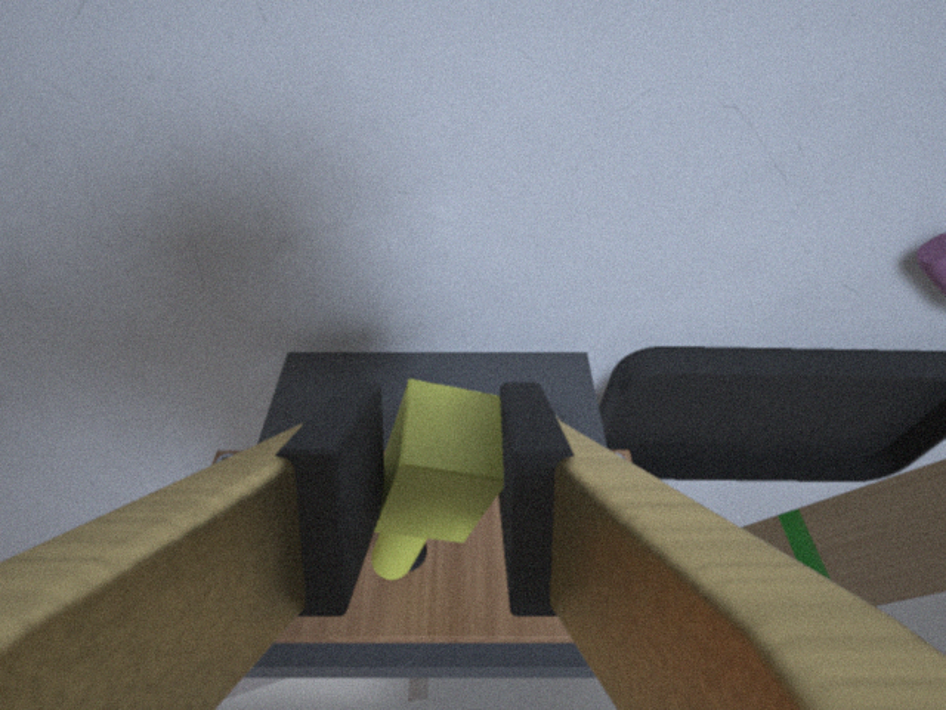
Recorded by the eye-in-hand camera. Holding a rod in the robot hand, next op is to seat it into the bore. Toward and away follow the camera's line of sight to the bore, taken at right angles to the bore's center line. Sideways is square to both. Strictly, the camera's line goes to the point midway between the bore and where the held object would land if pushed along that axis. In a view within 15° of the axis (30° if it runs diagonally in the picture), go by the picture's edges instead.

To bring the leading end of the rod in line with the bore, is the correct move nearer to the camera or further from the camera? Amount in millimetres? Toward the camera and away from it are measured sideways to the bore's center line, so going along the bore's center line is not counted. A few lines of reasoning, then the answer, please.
Tip at [392, 558], bore at [407, 551]
Gap along the axis ≈ 6.9 mm
Pushed straight in, it lands at [394, 566]
Its miss has a component of 9.5 px nearer to the camera
Scale that way ≈ 3.36 px/mm
Offset = 9.5 / 3.36 = 2.8 mm
Answer: 2.8 mm further
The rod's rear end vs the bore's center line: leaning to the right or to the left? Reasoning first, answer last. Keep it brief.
Tip at [392, 558]
50 mm back along its center line: [434, 472]
If it were straight, that would be at [362, 469]
The difference has a component of 67.4 px to the right
At about 4.92 px/mm, that's 67.4 / 4.92 = 13.7 mm
Its rear end leans asin(13.7 / 50) = 16° that way, so its tip points to the left
Answer: right
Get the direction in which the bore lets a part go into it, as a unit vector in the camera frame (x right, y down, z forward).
[0.00, 0.67, 0.75]
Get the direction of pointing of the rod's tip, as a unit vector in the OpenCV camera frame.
[-0.29, 0.65, 0.71]
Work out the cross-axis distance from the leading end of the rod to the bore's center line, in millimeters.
5.5
